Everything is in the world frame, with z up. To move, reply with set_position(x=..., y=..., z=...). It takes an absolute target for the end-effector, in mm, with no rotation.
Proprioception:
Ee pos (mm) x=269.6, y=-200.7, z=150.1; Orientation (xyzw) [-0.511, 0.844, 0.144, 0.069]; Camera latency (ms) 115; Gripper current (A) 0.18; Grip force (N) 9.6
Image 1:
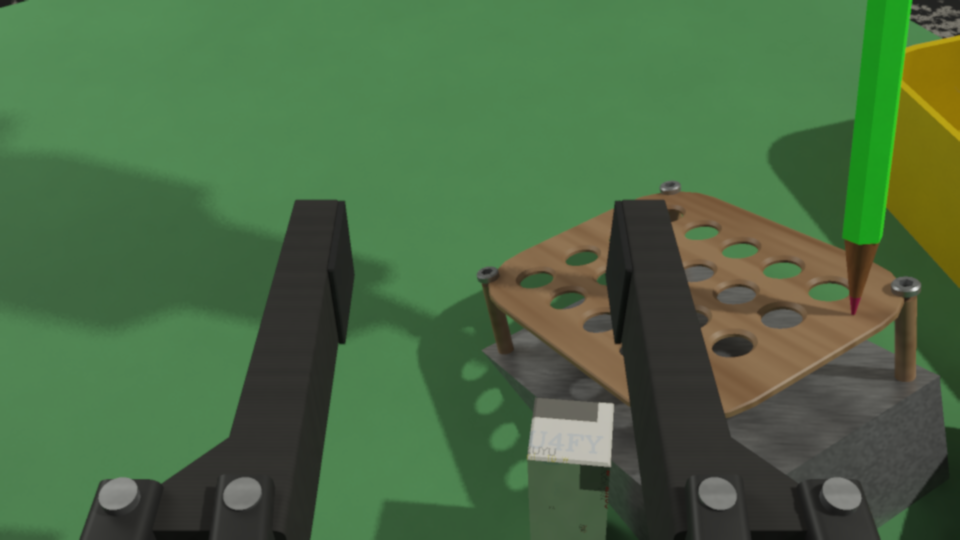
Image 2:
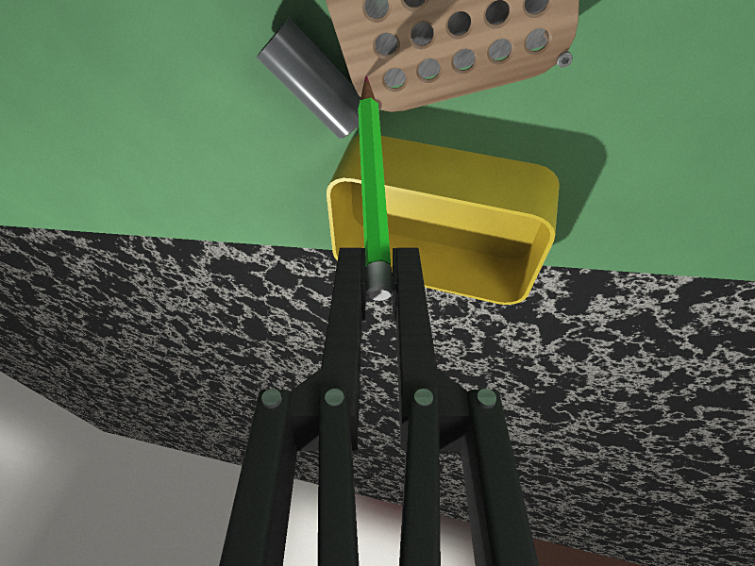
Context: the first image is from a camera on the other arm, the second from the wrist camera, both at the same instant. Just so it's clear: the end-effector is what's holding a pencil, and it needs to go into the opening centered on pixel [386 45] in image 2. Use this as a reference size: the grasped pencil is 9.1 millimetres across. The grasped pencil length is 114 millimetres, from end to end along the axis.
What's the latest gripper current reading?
0.18 A
